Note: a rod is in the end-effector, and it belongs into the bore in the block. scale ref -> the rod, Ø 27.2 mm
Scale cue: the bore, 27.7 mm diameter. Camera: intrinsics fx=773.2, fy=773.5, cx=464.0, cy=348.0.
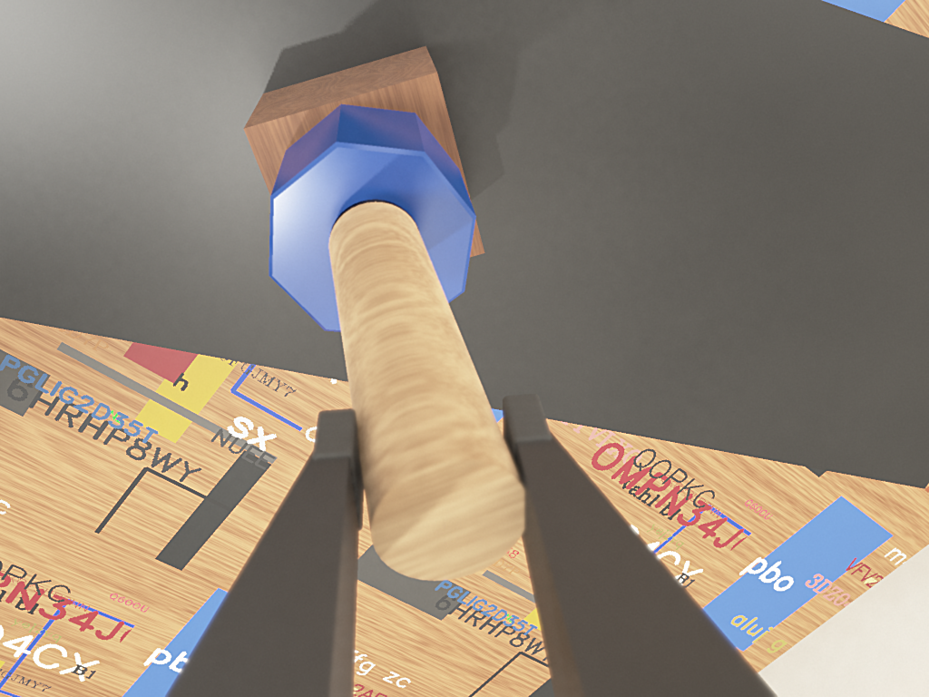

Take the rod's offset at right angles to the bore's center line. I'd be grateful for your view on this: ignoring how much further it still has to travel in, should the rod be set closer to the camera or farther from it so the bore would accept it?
farther
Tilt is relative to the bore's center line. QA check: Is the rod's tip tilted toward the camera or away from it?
The tip is tilted 1.6° toward the camera.
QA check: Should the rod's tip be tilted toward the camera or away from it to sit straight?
The tip should be tilted 1.6° away from the camera.
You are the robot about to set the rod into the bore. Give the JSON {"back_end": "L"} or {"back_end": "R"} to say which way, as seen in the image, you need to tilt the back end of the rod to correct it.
{"back_end": "L"}
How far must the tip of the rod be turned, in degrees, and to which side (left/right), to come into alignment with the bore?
5.6 degrees, right
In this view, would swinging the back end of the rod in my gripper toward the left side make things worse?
No
